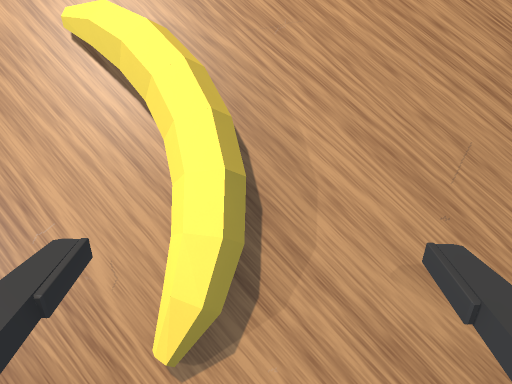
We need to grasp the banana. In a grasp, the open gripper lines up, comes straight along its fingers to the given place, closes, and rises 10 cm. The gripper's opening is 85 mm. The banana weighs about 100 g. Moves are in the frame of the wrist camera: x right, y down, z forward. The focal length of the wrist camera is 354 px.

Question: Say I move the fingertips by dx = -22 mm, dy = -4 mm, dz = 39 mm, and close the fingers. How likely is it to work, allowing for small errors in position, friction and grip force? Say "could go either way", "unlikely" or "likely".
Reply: unlikely
